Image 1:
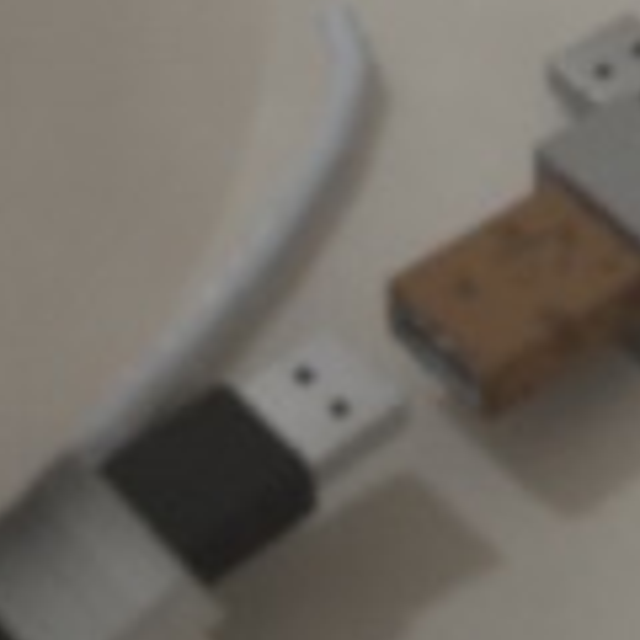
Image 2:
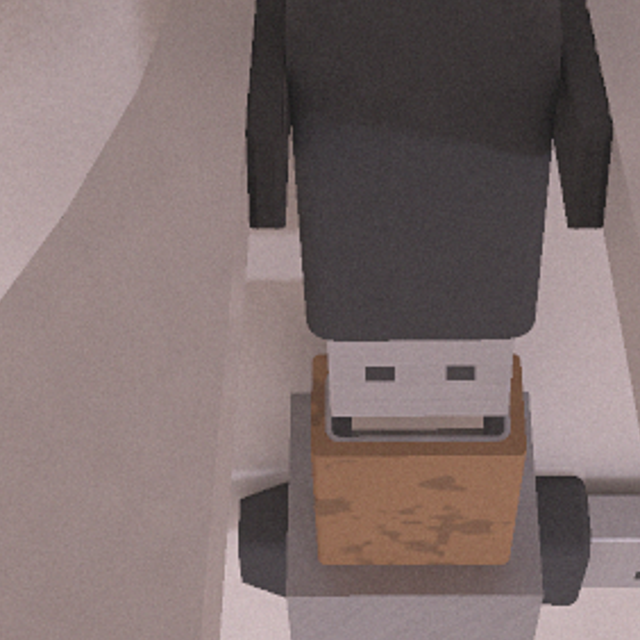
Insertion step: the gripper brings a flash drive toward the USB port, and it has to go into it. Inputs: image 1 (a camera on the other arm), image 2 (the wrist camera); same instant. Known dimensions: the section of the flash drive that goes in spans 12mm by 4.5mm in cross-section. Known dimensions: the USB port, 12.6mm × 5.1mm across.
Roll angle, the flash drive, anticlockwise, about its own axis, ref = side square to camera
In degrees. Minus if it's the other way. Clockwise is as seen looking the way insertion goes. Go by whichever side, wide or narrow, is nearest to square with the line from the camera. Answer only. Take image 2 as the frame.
2

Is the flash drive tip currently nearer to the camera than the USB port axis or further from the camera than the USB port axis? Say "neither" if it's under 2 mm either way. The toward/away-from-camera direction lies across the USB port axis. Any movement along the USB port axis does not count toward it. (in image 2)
Nearer

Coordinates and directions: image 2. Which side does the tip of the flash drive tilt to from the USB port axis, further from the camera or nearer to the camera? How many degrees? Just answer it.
4° nearer

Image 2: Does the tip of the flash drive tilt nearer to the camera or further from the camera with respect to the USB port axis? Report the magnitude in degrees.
4° nearer
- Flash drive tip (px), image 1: (371, 374)
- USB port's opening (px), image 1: (437, 351)
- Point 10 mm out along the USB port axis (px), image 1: (355, 402)
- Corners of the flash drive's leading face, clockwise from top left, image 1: (329, 322), (409, 396), (413, 425), (334, 352)
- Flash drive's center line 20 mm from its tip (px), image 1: (203, 491)
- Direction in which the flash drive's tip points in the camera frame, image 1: [0.76, -0.57, 0.31]
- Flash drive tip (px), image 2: (418, 388)
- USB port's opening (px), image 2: (417, 403)
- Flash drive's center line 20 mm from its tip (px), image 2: (420, 214)
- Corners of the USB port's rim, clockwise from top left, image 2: (331, 372), (501, 371), (505, 436), (331, 437)
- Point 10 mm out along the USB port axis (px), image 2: (420, 338)
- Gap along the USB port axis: 8.1 mm
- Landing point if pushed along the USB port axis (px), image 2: (416, 439)
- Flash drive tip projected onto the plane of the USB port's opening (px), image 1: (437, 333)
